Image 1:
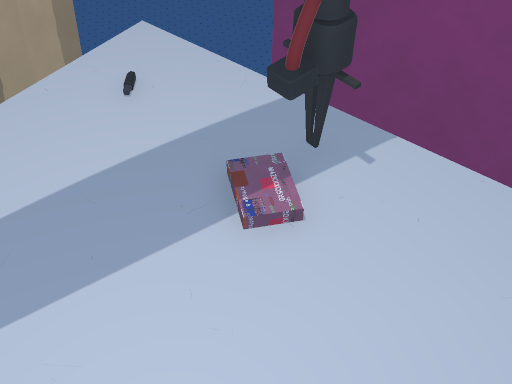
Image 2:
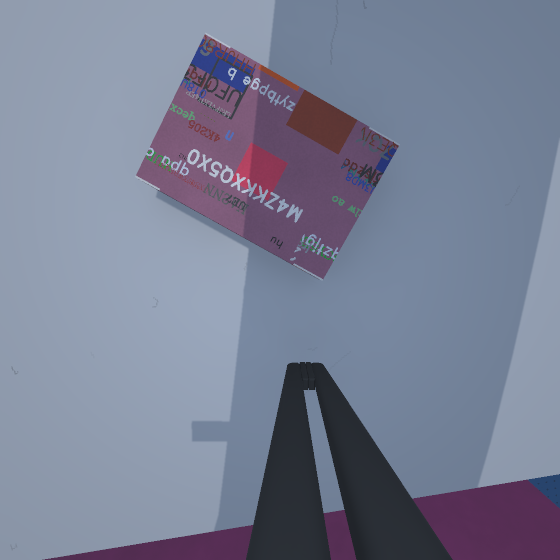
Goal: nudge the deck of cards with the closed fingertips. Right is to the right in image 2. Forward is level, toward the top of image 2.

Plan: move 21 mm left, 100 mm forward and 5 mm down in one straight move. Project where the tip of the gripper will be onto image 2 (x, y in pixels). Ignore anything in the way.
(259, 145)

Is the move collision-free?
No.
